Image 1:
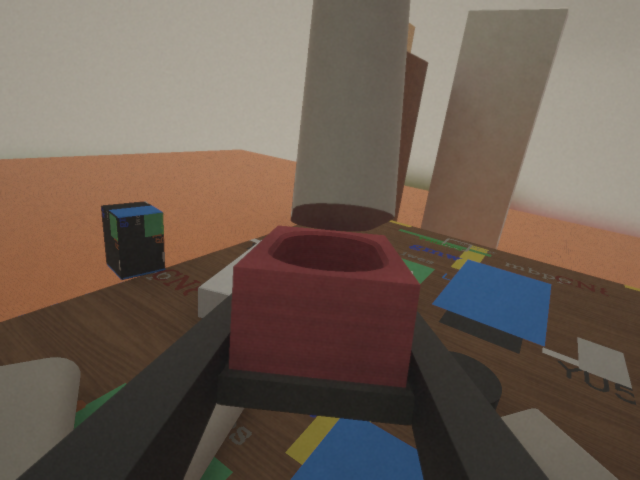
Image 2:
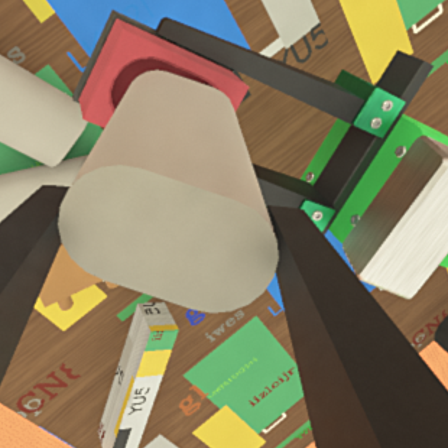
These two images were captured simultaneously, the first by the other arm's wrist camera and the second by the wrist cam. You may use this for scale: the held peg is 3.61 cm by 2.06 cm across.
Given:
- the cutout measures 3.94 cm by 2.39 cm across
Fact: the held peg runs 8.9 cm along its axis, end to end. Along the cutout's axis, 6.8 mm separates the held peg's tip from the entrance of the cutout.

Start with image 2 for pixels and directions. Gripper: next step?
Swing the held peg's back end 15.4° right and 7.5° down in the image, pivoting on its tip. Twist it 8.0° clockwise, as seen from its back end. Shift the held peg 2.5 mm left. Then guide it straight in.
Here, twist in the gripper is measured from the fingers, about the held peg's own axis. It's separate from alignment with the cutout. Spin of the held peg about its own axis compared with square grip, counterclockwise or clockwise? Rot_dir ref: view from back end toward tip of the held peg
clockwise
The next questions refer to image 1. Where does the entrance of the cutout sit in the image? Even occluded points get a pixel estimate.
(329, 246)
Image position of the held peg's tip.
(337, 220)
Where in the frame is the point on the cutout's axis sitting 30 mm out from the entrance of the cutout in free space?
(341, 113)
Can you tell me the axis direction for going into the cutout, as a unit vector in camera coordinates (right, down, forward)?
[-0.09, 0.98, 0.19]
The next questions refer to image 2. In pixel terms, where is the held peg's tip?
(180, 109)
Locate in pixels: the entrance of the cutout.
(168, 103)
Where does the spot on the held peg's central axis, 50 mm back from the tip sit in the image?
(175, 160)
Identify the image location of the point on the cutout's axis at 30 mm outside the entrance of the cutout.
(191, 139)
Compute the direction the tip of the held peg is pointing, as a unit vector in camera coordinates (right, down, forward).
[0.06, -0.25, 0.97]
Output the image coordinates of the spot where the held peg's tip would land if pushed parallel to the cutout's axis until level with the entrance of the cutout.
(175, 102)
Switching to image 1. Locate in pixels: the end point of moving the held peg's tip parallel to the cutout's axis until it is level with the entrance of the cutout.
(334, 249)
